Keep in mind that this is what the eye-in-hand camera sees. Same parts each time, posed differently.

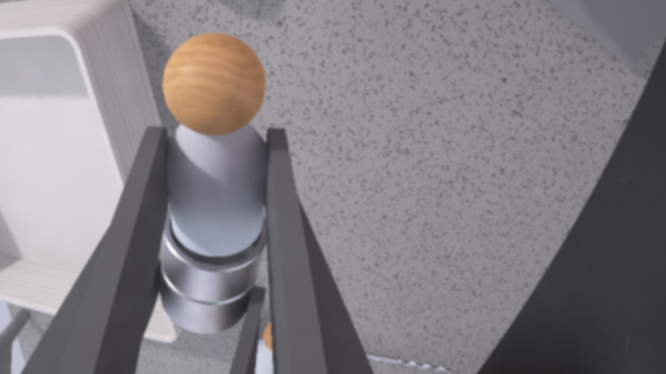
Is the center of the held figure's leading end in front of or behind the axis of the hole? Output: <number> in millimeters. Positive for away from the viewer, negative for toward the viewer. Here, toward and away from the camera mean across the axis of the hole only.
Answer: 0
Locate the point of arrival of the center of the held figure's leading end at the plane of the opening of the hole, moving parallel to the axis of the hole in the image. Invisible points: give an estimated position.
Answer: (216, 226)
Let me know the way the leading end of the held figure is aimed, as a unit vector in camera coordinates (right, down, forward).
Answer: [0.01, 0.70, 0.72]

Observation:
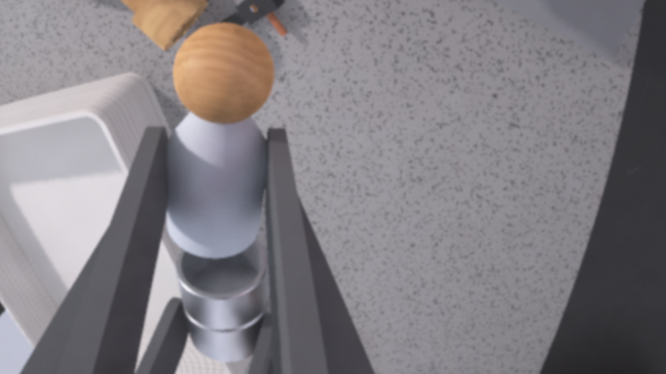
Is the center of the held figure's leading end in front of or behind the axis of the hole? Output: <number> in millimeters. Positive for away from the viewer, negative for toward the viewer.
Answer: -9
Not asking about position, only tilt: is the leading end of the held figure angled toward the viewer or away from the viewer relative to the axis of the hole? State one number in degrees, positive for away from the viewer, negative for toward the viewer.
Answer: 1
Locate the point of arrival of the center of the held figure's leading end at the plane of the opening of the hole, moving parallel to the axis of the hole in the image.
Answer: (221, 286)
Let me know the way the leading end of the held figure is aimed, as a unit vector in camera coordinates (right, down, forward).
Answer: [-0.06, 0.77, 0.63]

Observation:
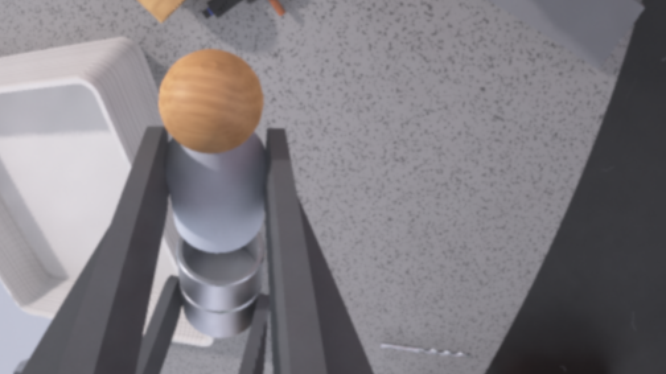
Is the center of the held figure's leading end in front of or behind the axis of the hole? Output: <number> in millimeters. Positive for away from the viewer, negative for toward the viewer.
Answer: -9
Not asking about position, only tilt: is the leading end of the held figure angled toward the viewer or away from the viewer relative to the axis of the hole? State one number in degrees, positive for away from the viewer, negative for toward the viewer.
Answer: 8
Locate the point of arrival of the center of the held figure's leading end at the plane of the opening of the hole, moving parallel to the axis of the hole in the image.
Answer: (219, 275)
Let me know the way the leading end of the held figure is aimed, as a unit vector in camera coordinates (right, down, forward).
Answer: [0.04, 0.59, 0.81]

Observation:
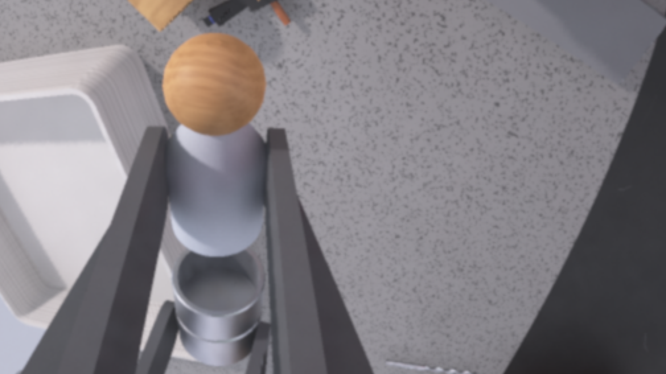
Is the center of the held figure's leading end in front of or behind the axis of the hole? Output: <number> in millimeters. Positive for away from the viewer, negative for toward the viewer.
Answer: 0
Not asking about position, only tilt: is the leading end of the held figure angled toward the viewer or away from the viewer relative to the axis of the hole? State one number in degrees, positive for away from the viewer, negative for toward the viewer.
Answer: 0
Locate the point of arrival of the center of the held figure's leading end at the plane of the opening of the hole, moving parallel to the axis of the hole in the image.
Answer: (218, 275)
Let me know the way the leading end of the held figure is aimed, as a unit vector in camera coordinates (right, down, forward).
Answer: [0.01, 0.70, 0.72]

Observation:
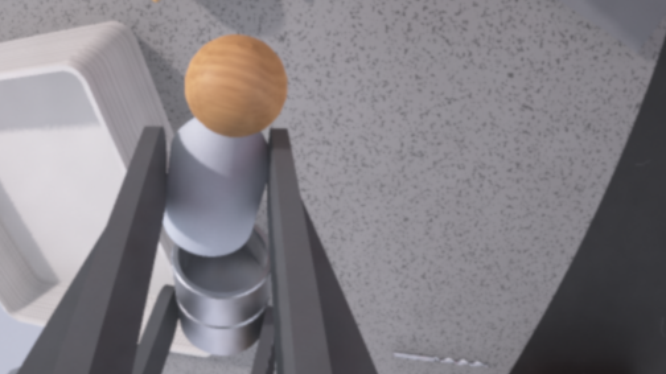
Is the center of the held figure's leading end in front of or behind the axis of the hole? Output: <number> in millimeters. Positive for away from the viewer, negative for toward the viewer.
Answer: 3
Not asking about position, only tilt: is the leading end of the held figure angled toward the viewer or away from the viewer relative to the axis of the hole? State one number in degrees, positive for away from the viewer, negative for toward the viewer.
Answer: 1
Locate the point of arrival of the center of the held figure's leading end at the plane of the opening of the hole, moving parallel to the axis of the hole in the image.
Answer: (208, 243)
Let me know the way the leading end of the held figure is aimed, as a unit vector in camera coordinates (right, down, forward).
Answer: [-0.14, 0.69, 0.71]

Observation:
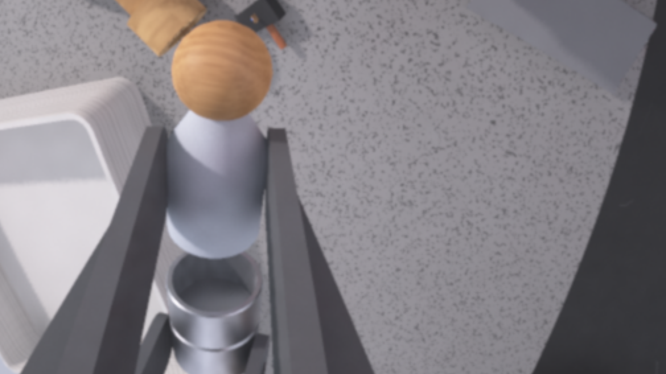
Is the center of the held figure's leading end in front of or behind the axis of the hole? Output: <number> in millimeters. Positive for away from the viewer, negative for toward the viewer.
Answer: -2
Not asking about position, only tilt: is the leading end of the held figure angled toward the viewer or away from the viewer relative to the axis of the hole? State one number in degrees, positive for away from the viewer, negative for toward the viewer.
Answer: 0
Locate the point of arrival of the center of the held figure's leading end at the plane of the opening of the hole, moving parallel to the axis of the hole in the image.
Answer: (214, 283)
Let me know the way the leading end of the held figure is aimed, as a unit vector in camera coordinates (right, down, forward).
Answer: [-0.04, 0.79, 0.61]

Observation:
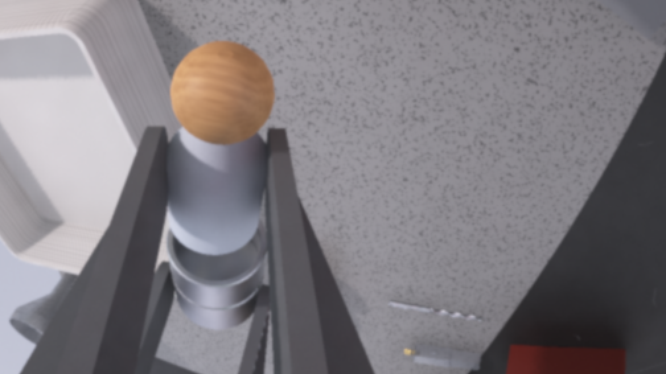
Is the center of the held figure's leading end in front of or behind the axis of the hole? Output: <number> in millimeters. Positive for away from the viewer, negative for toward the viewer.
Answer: 2
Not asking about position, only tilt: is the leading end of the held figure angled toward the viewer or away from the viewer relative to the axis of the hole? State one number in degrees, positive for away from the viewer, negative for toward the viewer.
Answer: -4
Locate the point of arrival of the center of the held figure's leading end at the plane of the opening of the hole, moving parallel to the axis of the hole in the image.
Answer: (214, 234)
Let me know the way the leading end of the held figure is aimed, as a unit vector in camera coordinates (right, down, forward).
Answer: [-0.05, 0.64, 0.77]
